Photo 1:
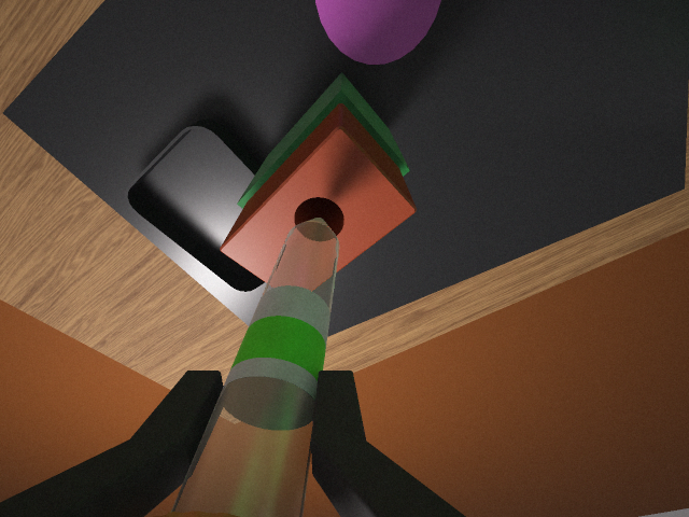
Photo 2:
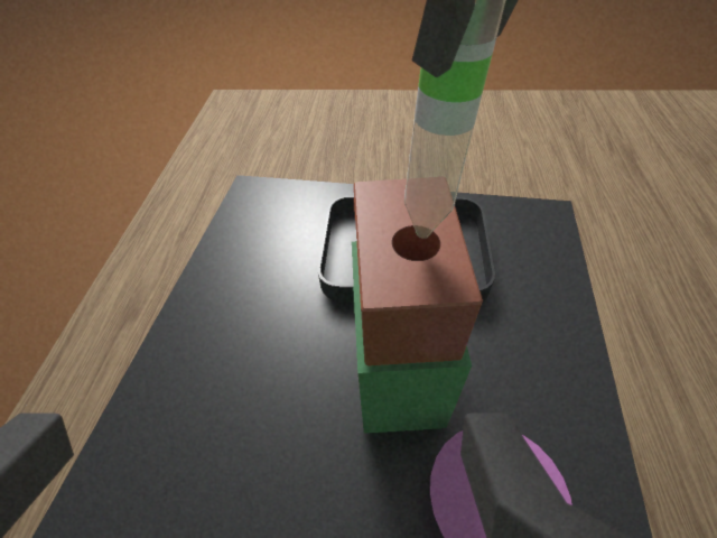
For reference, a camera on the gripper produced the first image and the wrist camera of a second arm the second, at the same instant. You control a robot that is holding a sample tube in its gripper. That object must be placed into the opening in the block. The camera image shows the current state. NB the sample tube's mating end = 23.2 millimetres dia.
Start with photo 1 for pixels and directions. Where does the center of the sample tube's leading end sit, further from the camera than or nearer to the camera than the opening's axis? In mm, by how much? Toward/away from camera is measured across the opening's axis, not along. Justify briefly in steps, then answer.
Photo 1: leading end at (318, 222), opening at (319, 220)
Photo 2: leading end at (422, 234), opening at (416, 242)
Let g be the gap along the axis, d the offset away from photo 1's camera, and s the offset to the right in photo 1
s ≈ 0.0 mm
In photo 1 it looks 1.1 mm out along the axis: 0.48 g + 0.88 d = 1.1
In photo 2 it looks 2.9 mm across the axis (right is positive): -0.76 d - 0.65 s = 2.9
Solving: g = 9.3 mm, d = -3.8 mm
Answer: nearer, 3.8 mm

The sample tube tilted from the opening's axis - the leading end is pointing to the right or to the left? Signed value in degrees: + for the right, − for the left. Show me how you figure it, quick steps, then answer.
Leading end at (318, 222)
50 mm back along its center line: (300, 289)
If it were straight, that would be at (309, 291)
The difference has a component of 9.4 px to the left
At about 2.85 px/mm, that's 9.4 / 2.85 = 3.3 mm
Its tail end leans asin(3.3 / 50) = 4° that way, so its leading end points to the right
Answer: 4
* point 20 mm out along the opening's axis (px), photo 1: (316, 241)
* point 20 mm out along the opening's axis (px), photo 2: (419, 214)
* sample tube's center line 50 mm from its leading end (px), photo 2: (439, 146)
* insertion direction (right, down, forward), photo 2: [0.04, 0.63, 0.78]
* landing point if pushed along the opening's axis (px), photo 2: (421, 246)
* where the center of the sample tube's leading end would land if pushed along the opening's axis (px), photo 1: (320, 213)
